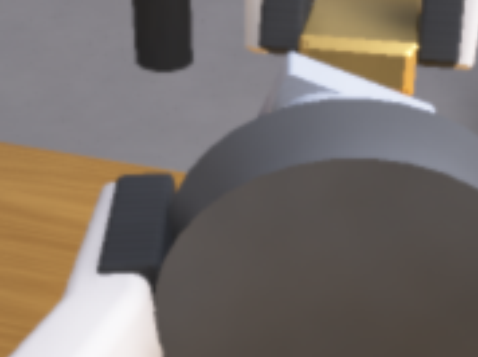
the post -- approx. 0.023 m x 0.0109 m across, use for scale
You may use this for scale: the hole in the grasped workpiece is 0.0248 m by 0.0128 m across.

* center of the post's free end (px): (356, 69)
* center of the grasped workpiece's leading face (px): (344, 115)
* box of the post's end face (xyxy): [301, 42, 411, 95]
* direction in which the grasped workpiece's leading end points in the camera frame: [-0.03, -0.61, 0.79]
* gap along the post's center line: 27.9 mm
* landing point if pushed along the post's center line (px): (355, 67)

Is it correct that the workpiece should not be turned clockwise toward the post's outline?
Yes

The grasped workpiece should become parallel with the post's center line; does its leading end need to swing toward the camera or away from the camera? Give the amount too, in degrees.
away, 9°

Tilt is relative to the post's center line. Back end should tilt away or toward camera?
toward

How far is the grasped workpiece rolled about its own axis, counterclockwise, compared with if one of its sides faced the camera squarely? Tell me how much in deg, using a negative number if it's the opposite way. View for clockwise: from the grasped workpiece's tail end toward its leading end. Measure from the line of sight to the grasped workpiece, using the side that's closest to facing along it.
-27

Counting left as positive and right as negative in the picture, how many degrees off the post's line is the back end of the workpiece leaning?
-8°

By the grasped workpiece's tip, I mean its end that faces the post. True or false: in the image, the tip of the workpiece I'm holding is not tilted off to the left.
False

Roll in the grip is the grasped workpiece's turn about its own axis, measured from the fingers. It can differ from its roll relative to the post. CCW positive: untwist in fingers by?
+27°
